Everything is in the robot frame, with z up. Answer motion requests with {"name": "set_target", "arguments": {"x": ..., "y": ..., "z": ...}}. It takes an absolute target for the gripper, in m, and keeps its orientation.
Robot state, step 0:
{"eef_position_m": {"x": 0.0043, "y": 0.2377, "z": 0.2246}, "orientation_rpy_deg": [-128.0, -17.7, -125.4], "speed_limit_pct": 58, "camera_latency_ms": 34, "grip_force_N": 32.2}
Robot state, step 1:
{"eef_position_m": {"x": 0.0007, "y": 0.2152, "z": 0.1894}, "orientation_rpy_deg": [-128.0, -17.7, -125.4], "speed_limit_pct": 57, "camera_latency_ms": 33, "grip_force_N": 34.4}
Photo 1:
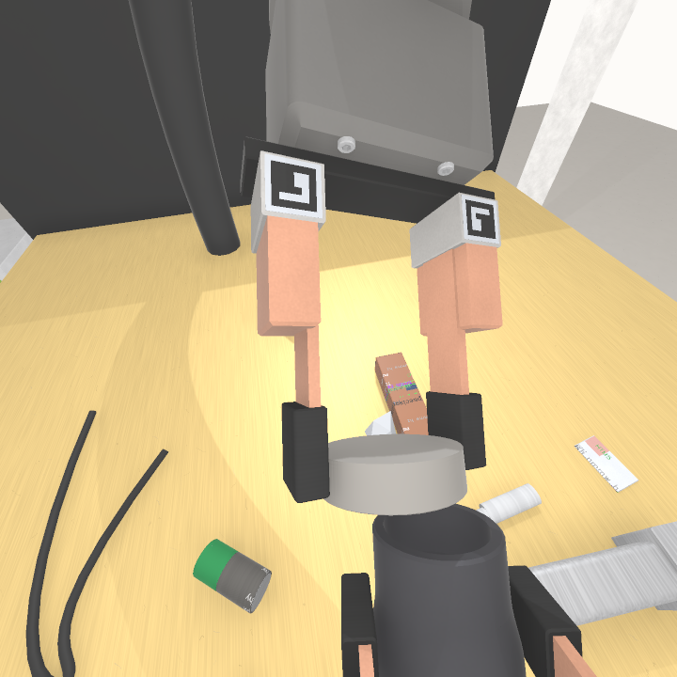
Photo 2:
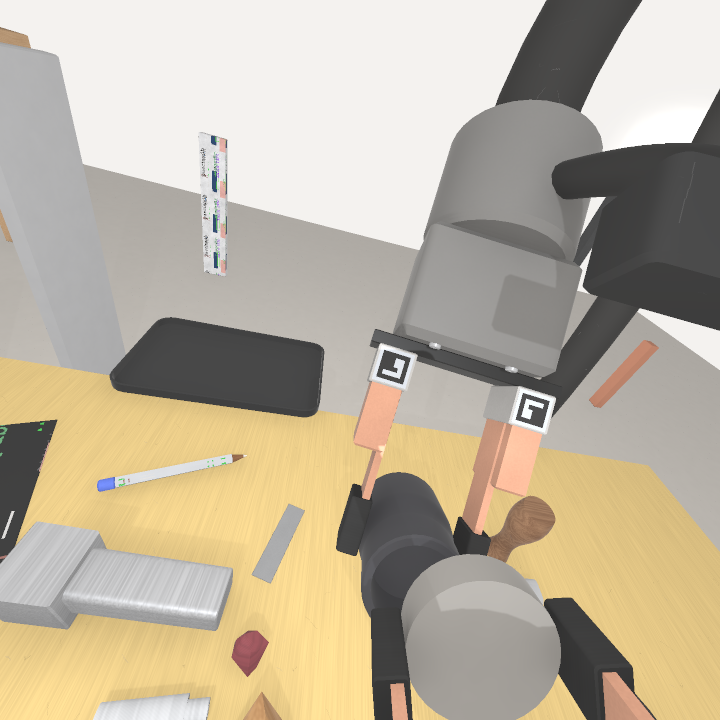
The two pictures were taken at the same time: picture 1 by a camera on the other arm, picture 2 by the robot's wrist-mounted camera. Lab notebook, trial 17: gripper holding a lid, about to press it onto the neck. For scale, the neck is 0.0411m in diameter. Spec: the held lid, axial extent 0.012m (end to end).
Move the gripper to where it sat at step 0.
{"name": "set_target", "arguments": {"x": 0.0043, "y": 0.2377, "z": 0.2246}}

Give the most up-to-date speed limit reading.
57%
